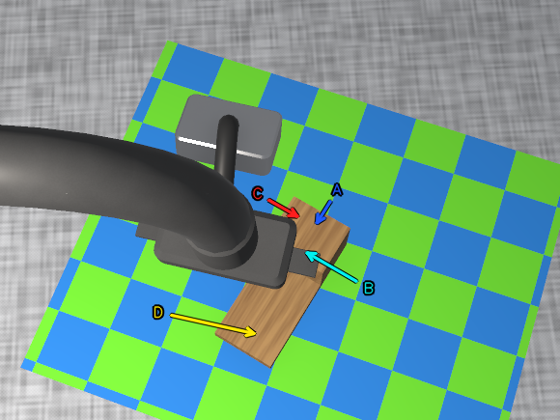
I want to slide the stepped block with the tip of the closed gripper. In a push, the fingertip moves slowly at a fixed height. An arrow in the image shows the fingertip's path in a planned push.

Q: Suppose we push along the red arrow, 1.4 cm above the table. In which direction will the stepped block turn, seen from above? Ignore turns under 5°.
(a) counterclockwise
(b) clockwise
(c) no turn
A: b
